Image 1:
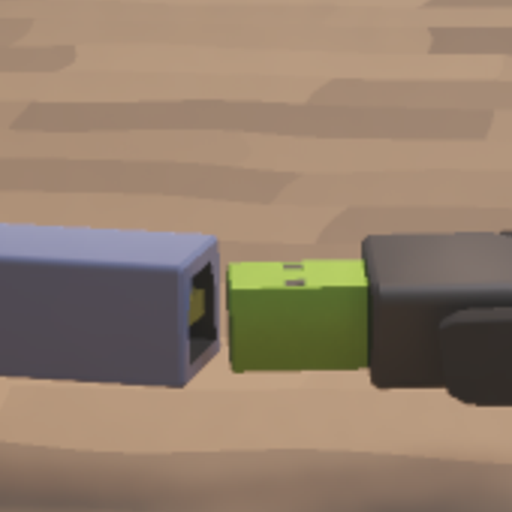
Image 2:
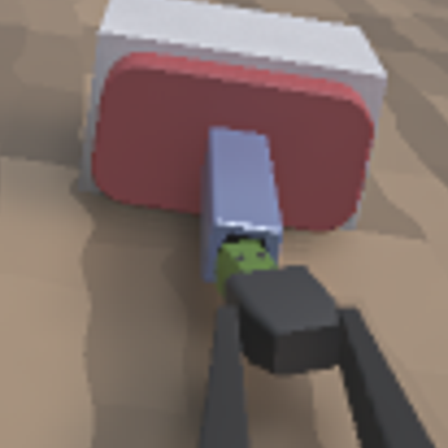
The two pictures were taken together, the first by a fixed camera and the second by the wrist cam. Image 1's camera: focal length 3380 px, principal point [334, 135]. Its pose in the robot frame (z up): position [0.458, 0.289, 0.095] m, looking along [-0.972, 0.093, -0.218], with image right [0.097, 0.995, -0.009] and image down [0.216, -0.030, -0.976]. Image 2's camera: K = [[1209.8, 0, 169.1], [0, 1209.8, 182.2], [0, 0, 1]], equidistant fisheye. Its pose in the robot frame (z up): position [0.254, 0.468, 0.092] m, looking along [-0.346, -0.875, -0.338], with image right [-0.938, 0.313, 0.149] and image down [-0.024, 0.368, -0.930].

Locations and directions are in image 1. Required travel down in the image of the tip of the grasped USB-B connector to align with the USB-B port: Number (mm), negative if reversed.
-0.2
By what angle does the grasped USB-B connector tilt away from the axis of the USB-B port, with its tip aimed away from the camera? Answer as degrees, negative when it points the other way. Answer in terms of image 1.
-17
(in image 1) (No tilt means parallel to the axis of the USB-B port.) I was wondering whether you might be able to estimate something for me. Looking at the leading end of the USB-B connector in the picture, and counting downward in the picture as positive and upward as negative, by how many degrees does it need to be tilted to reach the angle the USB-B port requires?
-5°
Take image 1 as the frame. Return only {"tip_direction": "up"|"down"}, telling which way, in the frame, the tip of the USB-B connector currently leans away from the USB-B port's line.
{"tip_direction": "down"}
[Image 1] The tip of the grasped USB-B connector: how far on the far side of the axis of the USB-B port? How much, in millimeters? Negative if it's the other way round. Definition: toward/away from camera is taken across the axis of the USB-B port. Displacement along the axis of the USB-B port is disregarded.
-0.8
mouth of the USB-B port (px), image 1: [202, 311]
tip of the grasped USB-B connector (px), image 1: [228, 314]
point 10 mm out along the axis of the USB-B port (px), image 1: [314, 317]
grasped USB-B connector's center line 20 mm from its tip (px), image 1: [459, 309]
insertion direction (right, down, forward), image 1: [-0.97, -0.04, 0.24]
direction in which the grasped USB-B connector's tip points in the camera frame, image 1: [-1.00, 0.02, -0.07]
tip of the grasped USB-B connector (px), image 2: [238, 262]
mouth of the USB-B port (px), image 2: [242, 256]
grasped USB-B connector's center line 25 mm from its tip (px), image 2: [296, 336]
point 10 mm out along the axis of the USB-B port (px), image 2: [244, 282]
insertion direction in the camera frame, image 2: [0.02, -0.34, 0.94]
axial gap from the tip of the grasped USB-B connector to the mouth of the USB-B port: 2.6 mm
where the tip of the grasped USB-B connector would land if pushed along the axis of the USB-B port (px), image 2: [237, 255]
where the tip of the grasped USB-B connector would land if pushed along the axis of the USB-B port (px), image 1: [199, 313]
